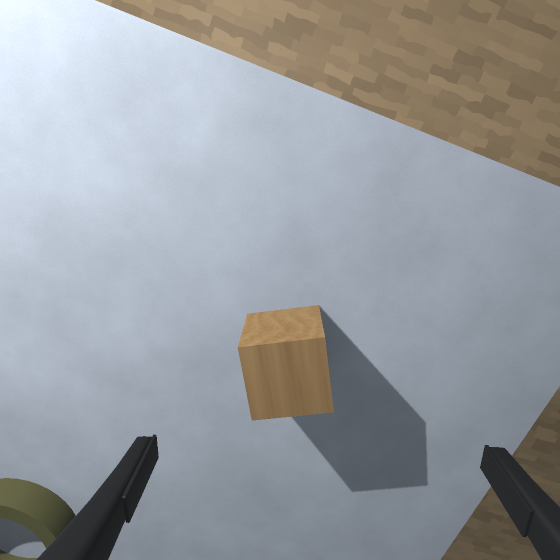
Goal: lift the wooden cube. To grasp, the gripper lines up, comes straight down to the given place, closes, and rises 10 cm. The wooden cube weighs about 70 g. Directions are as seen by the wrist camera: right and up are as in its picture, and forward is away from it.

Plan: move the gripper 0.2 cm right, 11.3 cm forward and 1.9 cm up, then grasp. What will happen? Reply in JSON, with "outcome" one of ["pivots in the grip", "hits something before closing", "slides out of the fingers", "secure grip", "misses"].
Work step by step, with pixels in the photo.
Open fingertips: [221, 332] and [384, 336]
Their height above the table: 3.2 cm
Way in: clear.
The fingers overlap it by 1.7 cm from their tips.
Width at the pads: 4.8 cm
Once gripped, the pads press on it head-on.
Weight: about 70 g
Center of mass: [287, 359], 2.2 cm horizontally from the middle of where it's gripped
The pads can hold that.
Answer: {"outcome": "secure grip"}

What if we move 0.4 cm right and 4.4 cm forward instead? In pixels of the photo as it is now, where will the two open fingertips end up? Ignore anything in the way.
[200, 400] and [434, 406]
